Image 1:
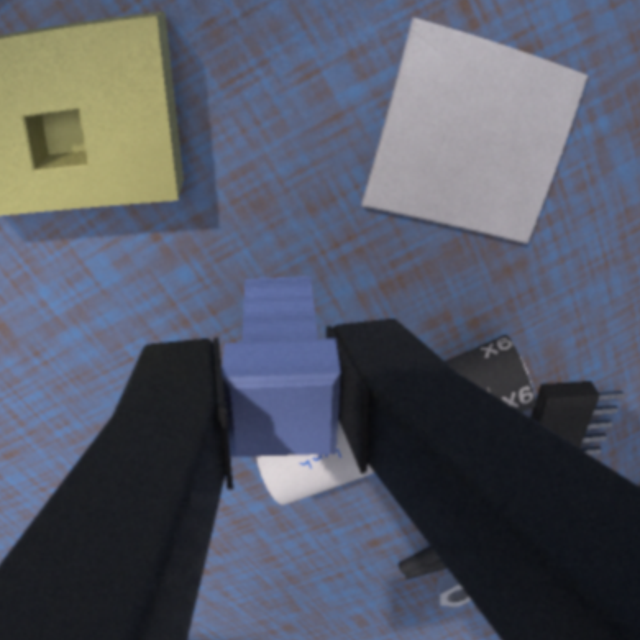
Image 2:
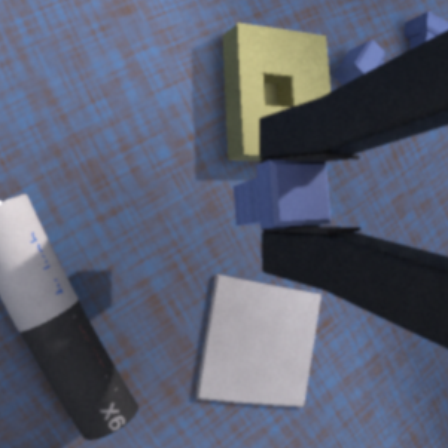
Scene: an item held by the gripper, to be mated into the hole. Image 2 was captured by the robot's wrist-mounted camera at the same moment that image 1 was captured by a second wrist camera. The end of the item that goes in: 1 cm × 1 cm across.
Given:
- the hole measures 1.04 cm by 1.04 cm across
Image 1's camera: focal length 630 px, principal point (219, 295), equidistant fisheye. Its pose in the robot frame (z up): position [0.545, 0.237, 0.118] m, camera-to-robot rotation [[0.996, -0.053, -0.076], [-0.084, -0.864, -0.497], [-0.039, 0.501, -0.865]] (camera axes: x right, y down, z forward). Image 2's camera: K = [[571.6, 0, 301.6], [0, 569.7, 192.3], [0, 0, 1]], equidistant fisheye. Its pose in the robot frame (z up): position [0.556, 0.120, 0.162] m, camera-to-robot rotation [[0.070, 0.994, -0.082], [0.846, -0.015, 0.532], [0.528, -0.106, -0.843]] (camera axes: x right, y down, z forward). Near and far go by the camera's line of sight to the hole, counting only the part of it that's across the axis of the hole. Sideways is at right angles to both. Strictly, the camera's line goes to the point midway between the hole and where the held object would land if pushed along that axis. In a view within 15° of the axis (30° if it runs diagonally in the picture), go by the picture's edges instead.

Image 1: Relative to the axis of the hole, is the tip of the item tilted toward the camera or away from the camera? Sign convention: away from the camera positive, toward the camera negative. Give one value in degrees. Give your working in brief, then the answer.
Tip at (278, 304)
20 mm back along its center line: (281, 388)
If it were straight, that would be at (284, 383)
The difference has a component of 6.7 px away from the camera
At about 6.34 px/mm, that's 6.7 / 6.34 = 1.1 mm
Its rear end leans asin(1.1 / 20) = 3° that way, so its tip points toward the camera
=> -3

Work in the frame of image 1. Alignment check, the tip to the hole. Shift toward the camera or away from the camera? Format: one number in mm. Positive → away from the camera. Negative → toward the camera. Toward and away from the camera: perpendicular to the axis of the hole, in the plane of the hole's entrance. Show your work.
Image 1: tip at (278, 304), hole at (55, 141)
Image 2: tip at (252, 205), hole at (278, 90)
Let g be the gap along the axis, d the offset away from image 1's camera, and s the offset to the right in image 1
s ≈ 44.2 mm
In image 1 it looks -6.2 mm out along the axis: 0.39 g + 0.8 d - 0.45 s = -6.2
In image 2 it looks -19.5 mm out along the axis: 0.56 g - 0.51 d - 0.65 s = -19.5
Solving: g = 22.2 mm, d = 6.3 mm
=> -6.3
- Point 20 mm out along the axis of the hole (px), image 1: (19, 178)
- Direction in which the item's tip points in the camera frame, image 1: [0.06, -0.54, 0.84]
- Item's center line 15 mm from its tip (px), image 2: (279, 198)
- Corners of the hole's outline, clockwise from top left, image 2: (263, 73), (291, 76), (294, 107), (265, 105)
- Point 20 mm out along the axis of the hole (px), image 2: (313, 72)
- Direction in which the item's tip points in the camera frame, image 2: [-0.49, 0.13, 0.86]
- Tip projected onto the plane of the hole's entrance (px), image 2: (217, 212)
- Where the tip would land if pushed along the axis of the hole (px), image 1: (273, 243)

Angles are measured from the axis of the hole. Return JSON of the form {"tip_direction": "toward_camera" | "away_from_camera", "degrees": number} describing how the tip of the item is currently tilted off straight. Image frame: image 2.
{"tip_direction": "away_from_camera", "degrees": 2}

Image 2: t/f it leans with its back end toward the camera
true
